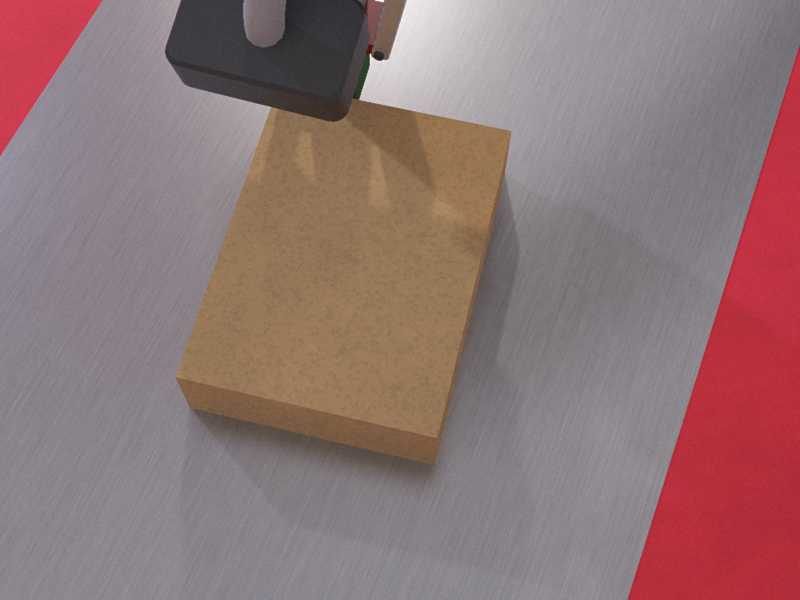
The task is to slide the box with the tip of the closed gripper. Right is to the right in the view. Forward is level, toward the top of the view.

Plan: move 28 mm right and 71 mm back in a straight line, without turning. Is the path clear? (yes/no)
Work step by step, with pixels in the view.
Path of the gripper's tip: (342, 82) to (404, 217)
Height above the table: 14 mm to 14 mm
After 10 mm, a finger hits the box at (346, 122).
Answer: no
